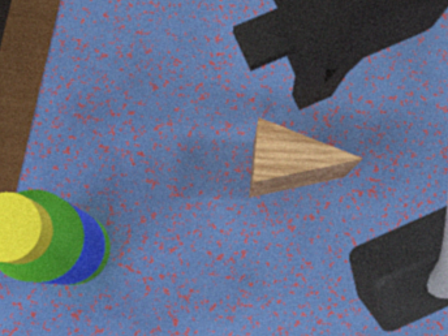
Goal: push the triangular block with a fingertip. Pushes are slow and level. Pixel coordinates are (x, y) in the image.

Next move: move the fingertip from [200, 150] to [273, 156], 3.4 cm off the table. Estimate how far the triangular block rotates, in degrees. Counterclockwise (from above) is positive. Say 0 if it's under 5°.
0
